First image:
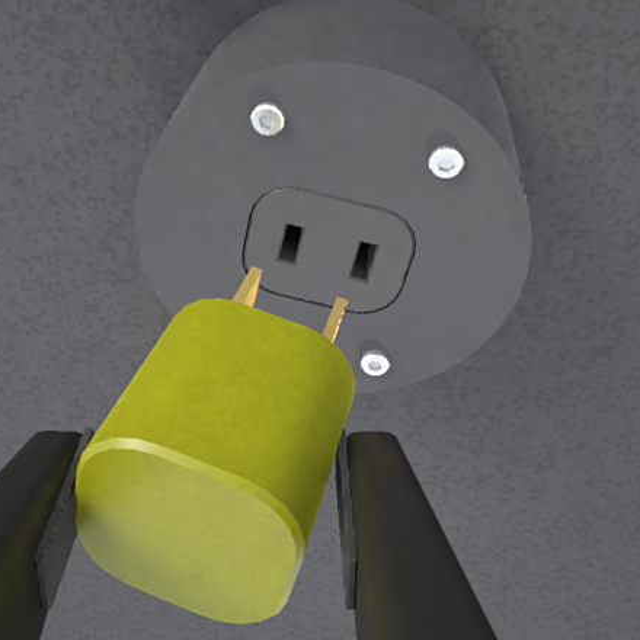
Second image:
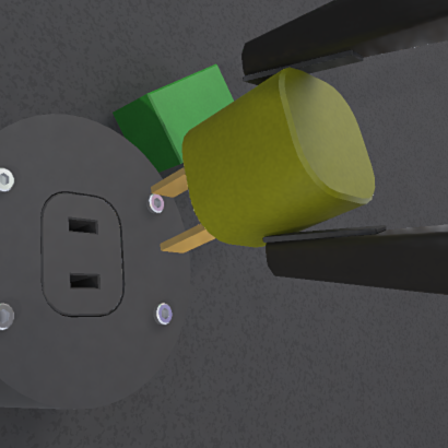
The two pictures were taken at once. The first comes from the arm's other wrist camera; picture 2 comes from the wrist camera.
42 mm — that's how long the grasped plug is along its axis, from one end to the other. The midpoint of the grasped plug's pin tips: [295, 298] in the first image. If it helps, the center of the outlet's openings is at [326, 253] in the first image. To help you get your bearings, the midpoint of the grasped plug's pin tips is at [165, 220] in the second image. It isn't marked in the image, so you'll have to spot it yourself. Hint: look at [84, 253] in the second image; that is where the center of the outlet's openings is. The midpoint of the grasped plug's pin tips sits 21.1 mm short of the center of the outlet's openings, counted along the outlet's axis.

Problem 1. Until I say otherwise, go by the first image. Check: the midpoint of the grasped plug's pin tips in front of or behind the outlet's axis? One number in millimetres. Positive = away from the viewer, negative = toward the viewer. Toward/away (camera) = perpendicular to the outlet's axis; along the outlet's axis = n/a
-6

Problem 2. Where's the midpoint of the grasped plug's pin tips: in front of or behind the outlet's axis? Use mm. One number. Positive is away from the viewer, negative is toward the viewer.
-6

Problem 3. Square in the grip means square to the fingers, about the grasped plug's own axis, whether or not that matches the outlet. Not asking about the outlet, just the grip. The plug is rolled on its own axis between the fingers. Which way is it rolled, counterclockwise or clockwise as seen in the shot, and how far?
Clockwise, 12°

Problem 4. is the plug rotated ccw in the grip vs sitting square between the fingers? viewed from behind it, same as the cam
no

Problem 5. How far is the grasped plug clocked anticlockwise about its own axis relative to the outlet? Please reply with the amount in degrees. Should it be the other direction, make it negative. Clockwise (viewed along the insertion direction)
-1

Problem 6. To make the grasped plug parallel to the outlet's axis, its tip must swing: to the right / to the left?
Left
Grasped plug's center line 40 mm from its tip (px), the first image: [186, 528]
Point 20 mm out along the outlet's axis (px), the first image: [313, 330]
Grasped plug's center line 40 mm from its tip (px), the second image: [323, 137]
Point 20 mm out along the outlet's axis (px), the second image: [141, 237]
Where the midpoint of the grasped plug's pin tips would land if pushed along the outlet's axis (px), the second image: [105, 238]
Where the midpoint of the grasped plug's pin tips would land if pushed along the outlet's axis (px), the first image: [312, 219]

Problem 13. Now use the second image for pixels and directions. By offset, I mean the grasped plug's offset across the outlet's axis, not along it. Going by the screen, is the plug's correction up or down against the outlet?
The correction is down on the screen.

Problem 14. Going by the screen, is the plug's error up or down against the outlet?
The error is up on the screen.

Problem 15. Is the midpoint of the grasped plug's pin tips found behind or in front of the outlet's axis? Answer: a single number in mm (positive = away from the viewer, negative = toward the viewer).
+7

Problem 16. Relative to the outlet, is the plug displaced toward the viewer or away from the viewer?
Away from the viewer
